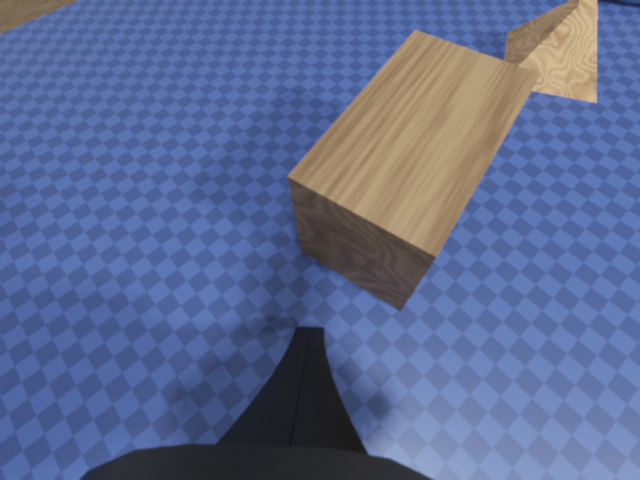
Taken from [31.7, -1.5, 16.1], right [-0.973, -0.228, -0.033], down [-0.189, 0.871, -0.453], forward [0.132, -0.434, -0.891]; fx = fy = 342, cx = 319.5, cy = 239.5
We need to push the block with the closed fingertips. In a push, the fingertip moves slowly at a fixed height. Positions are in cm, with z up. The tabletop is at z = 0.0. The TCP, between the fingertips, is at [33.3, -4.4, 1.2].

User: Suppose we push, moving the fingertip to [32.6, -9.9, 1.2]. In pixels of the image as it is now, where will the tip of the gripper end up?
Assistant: [350, 224]

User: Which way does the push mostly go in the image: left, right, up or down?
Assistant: up

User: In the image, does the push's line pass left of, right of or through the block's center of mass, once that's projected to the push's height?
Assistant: Left of it

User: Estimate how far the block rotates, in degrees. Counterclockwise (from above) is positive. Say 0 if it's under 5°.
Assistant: -8

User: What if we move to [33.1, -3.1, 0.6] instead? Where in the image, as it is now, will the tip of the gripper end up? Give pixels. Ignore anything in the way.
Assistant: [308, 362]

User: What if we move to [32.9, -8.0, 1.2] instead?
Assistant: [337, 258]

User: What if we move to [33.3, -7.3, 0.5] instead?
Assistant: [325, 274]
